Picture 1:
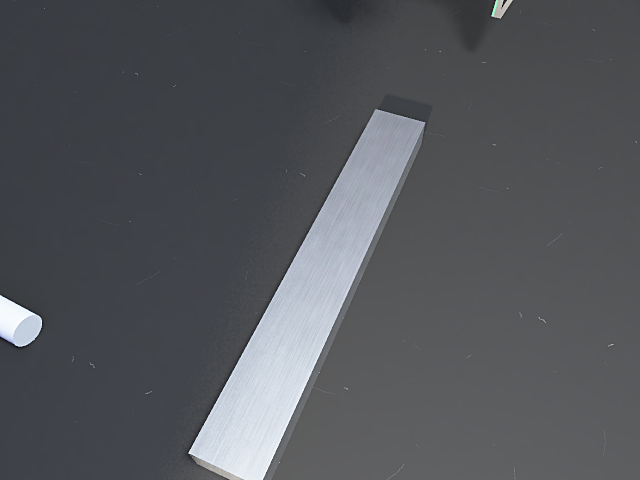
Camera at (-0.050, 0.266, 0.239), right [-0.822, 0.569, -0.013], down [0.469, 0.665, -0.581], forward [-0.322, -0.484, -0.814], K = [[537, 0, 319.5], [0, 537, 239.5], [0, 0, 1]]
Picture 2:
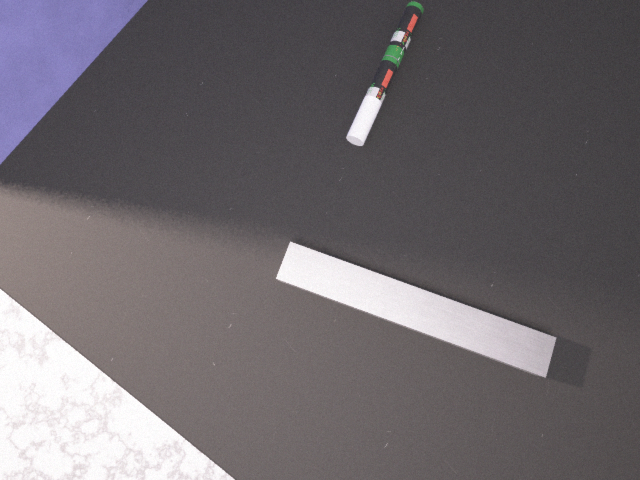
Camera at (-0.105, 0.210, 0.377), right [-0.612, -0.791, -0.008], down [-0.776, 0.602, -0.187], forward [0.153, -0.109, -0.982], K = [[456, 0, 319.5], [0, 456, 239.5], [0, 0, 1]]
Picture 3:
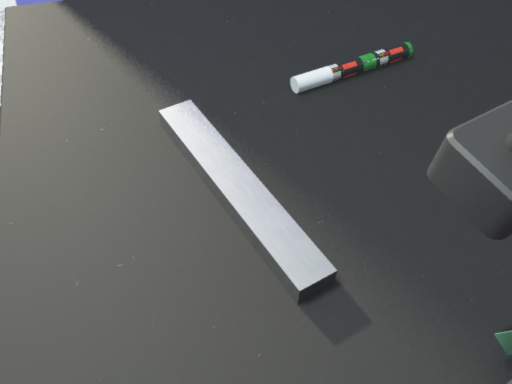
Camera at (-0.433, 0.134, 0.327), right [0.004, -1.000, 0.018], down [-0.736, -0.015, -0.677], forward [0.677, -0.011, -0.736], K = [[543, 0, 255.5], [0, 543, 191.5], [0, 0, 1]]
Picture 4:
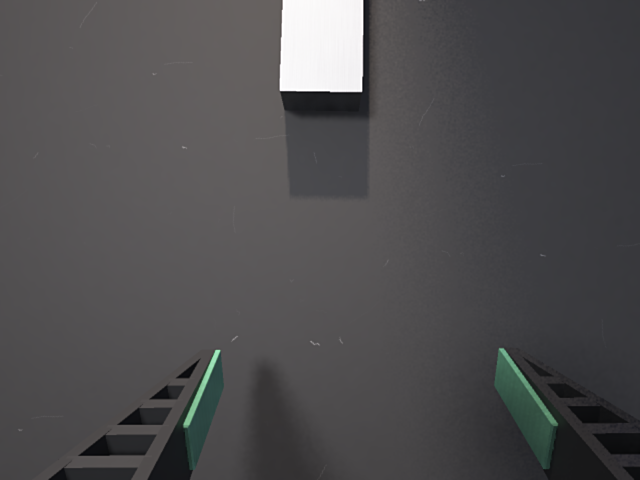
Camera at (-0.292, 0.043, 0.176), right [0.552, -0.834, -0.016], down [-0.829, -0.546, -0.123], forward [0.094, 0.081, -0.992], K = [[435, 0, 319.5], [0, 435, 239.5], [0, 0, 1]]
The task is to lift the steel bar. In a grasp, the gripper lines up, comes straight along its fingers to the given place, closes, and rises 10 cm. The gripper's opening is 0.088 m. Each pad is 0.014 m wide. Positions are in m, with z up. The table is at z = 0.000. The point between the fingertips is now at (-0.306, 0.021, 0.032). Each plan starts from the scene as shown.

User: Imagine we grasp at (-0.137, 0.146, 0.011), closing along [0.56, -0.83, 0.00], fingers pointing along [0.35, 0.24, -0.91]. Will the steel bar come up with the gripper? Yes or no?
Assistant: Yes

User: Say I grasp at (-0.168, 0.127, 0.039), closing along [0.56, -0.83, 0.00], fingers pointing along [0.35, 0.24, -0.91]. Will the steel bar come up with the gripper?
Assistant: No.

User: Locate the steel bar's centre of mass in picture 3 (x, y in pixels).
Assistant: (236, 187)

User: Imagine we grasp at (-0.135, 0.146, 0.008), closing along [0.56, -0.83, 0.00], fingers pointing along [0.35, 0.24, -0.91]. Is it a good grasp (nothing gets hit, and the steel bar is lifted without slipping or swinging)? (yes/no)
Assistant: yes

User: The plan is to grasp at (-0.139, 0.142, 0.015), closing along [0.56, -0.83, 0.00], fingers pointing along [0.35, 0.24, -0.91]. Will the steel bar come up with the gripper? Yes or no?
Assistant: Yes
